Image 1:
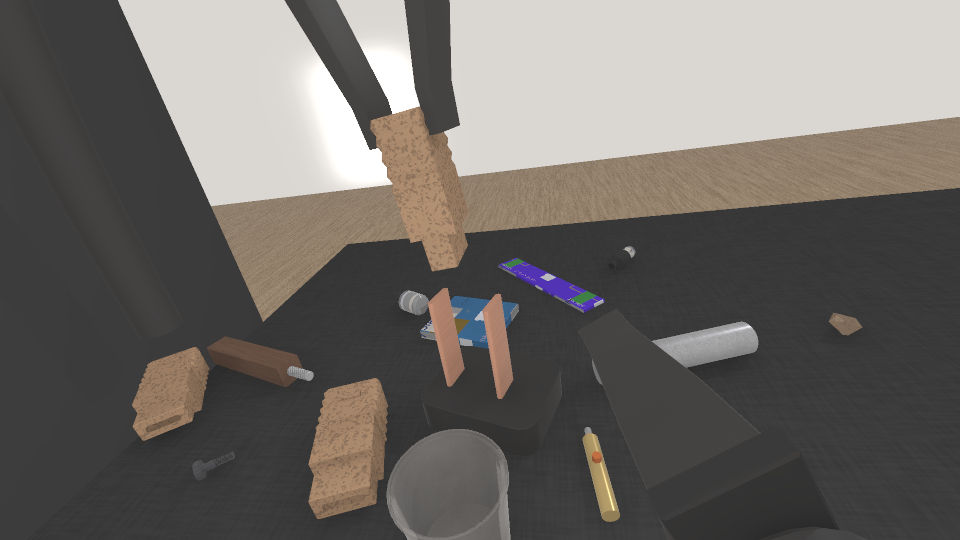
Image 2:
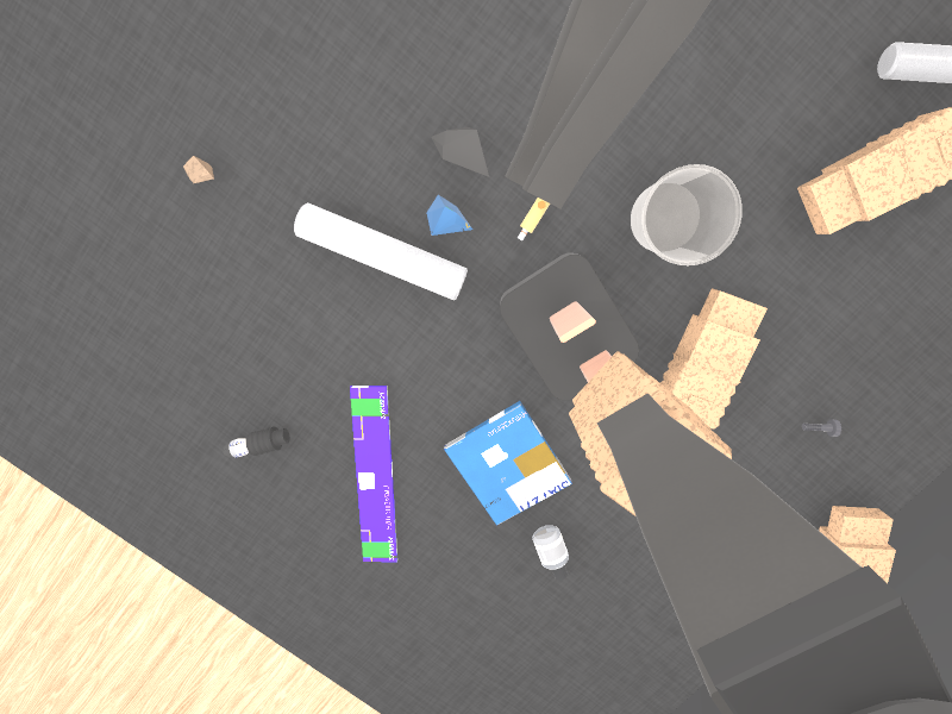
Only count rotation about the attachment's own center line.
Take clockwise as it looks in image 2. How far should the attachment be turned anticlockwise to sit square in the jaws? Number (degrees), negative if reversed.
-18
